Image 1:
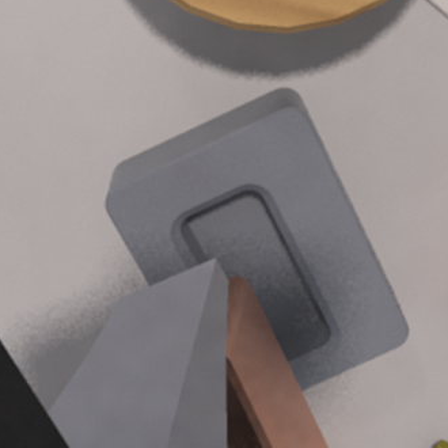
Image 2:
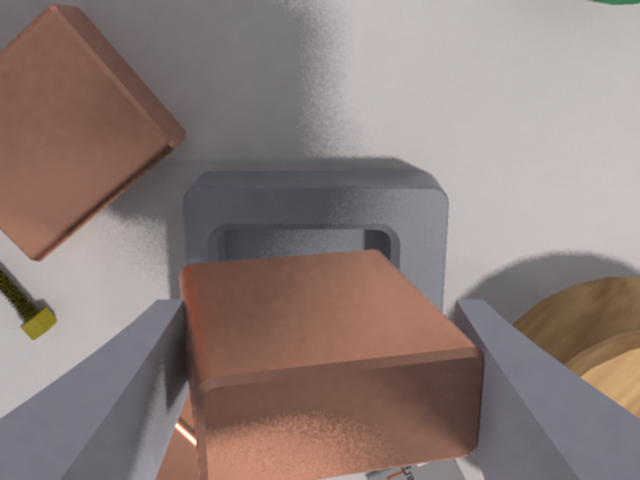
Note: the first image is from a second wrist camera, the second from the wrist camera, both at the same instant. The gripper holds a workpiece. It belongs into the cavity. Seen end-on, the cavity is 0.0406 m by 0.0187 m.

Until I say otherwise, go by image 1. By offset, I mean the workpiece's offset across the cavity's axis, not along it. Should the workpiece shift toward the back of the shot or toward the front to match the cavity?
Toward the front
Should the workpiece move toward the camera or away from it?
toward
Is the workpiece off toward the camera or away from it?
away
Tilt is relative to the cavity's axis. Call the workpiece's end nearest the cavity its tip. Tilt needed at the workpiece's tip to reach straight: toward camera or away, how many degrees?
Toward, 13°
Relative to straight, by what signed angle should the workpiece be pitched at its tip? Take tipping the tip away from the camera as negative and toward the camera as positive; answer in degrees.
+13°
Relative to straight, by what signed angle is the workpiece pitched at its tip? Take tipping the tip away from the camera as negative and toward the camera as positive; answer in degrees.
-13°
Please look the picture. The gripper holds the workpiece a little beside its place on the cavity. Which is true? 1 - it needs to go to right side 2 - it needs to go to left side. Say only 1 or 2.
1
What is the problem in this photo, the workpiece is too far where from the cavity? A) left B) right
A
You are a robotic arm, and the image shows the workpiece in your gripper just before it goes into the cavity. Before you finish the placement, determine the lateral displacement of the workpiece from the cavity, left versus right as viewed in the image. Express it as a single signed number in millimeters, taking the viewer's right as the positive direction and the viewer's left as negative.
-4.0 mm
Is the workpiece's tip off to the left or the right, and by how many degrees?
The right, 5°
